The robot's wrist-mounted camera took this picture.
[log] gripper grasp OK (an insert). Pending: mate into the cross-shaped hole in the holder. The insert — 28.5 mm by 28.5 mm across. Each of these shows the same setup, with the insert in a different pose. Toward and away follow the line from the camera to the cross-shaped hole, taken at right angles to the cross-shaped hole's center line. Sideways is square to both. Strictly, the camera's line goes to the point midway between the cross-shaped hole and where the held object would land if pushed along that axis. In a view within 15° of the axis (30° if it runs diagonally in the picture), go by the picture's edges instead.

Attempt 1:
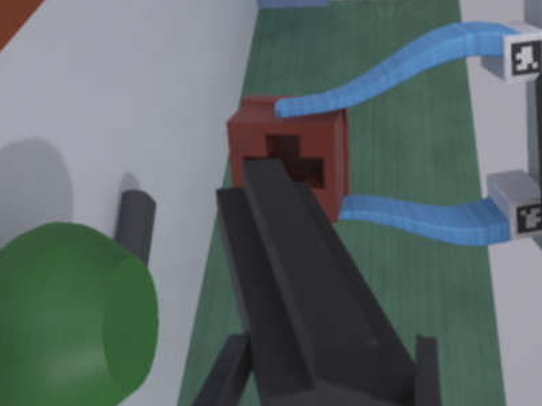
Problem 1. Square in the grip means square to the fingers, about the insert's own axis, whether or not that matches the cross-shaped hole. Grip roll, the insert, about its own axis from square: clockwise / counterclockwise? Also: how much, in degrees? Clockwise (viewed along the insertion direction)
clockwise, 1.6°

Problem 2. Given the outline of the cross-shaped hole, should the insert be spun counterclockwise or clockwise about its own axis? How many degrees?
counterclockwise, 1.5°

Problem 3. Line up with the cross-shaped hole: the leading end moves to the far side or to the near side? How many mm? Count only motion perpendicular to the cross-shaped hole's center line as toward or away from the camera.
far side, 1.5 mm

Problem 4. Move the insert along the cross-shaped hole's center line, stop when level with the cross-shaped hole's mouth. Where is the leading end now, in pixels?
(281,169)

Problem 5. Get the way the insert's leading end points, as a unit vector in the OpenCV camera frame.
[-0.34, -0.38, 0.86]

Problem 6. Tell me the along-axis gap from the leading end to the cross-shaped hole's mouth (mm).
33.0 mm

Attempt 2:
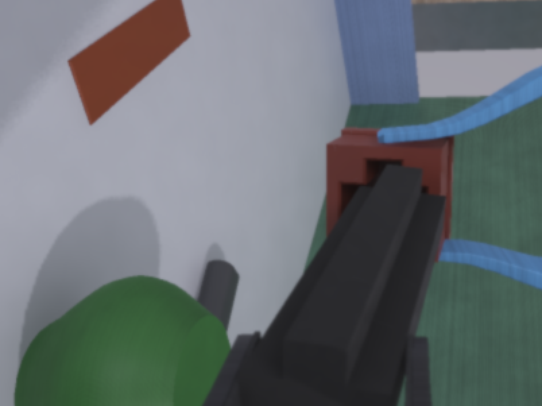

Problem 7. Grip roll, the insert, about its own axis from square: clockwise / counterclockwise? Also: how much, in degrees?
clockwise, 3.6°

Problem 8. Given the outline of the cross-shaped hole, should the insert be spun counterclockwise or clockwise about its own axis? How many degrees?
counterclockwise, 4.0°

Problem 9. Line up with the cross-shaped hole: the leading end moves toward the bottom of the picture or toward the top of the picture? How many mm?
up, 0.6 mm

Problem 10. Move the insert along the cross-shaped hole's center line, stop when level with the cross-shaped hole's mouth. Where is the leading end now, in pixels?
(402,206)

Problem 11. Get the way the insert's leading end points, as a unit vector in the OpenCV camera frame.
[0.12, -0.36, 0.93]

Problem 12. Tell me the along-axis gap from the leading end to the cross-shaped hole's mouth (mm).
2.1 mm

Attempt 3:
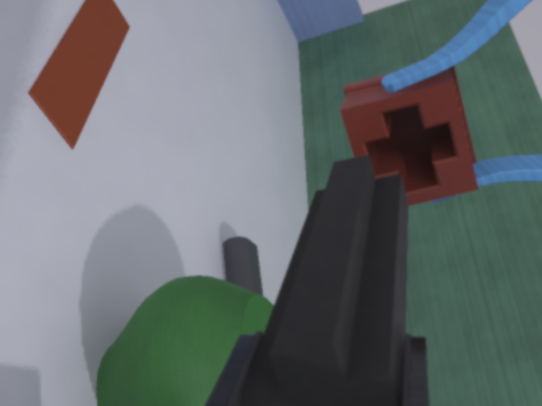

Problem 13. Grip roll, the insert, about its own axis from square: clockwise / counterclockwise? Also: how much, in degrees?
counterclockwise, 13.0°

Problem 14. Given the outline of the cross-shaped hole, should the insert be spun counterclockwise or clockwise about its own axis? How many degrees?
counterclockwise, 2.2°

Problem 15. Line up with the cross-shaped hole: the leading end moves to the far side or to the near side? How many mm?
near side, 15.3 mm

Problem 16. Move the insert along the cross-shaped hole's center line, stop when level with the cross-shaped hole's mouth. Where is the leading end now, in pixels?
(364,187)

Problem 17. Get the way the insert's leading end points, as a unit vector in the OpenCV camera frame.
[-0.01, -0.39, 0.92]

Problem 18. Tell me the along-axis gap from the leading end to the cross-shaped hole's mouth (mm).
10.8 mm
